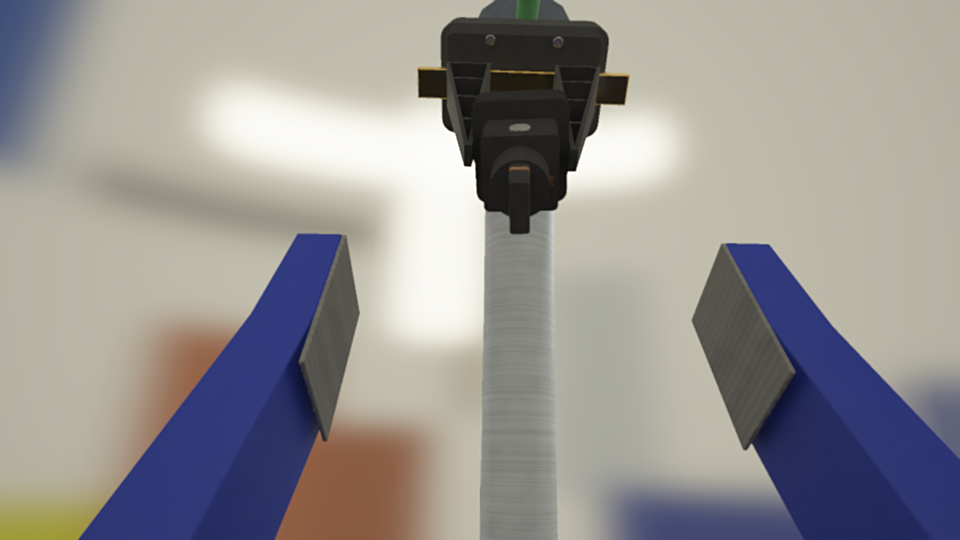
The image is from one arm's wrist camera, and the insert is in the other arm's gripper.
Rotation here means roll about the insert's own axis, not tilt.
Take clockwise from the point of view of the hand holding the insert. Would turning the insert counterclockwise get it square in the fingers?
Yes
